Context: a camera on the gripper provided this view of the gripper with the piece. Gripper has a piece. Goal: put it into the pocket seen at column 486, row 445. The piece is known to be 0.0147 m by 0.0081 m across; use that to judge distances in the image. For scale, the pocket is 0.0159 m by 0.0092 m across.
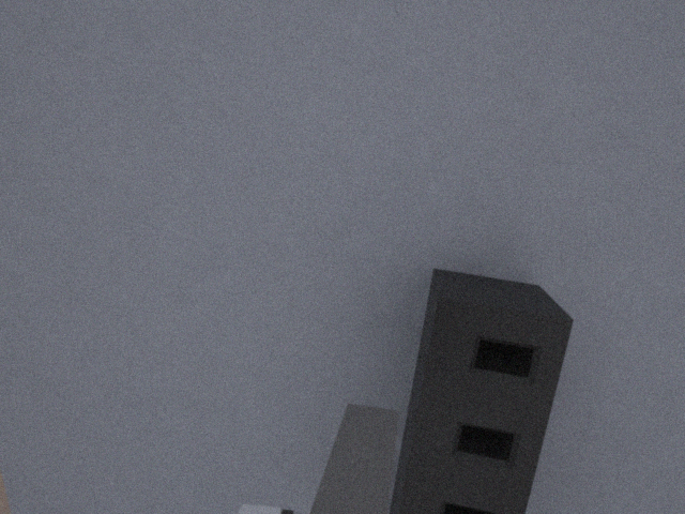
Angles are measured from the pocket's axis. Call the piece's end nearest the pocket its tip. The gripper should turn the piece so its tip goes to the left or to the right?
So the tip goes to the left.
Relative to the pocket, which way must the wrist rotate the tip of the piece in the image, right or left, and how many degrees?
Left, 2 degrees
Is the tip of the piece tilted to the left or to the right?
The tip is tilted to the right.
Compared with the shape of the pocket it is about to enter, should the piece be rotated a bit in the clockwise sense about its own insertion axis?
Yes
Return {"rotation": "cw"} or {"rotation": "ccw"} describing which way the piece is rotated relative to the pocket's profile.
{"rotation": "ccw"}
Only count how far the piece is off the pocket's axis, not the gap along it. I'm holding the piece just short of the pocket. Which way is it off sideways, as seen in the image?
Left.
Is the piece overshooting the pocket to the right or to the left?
left
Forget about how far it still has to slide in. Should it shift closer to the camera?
No
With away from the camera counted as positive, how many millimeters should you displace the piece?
16.1 mm
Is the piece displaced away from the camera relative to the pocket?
No
